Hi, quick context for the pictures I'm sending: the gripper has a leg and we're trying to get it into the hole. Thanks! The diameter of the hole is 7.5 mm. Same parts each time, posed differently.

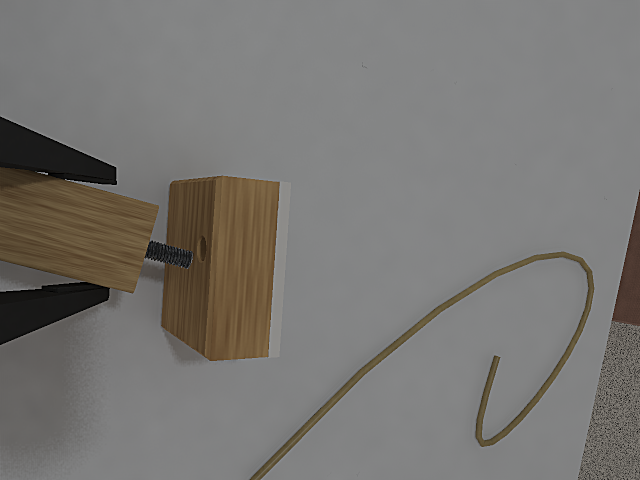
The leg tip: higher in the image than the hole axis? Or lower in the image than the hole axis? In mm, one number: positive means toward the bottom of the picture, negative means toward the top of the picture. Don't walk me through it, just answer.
4

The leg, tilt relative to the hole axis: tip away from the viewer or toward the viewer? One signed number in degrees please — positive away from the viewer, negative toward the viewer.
-3.5

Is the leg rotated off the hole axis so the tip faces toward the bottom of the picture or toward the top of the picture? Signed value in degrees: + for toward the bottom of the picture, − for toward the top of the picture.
13.0

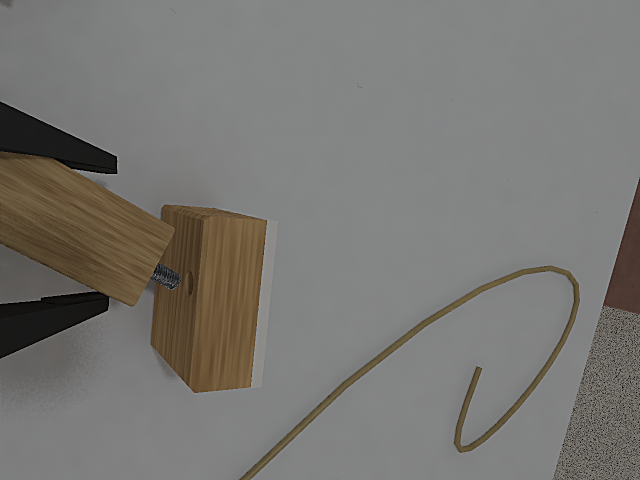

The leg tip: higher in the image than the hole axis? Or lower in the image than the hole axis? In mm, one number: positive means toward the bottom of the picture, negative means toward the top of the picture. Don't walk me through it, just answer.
-1

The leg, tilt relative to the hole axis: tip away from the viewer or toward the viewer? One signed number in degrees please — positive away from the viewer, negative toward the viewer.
17.9

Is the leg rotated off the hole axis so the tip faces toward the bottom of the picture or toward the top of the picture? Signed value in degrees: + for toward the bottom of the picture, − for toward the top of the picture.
23.5

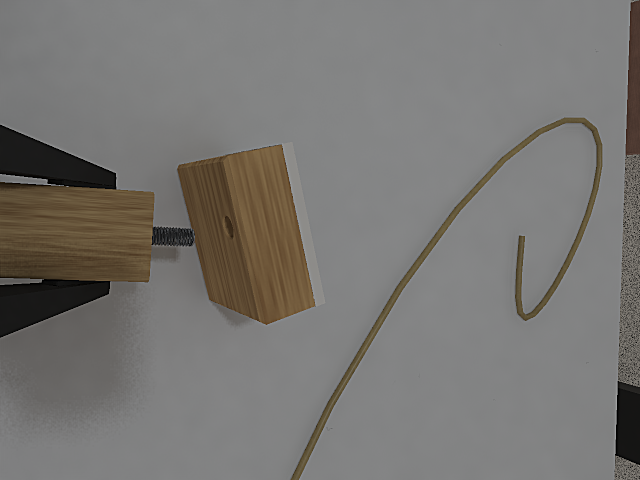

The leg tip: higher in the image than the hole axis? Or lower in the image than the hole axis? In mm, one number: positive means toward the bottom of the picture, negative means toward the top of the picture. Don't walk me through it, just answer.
0

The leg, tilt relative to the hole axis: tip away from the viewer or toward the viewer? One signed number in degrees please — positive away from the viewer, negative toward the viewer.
2.7

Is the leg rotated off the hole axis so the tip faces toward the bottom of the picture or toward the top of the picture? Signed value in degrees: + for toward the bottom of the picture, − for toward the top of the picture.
17.6
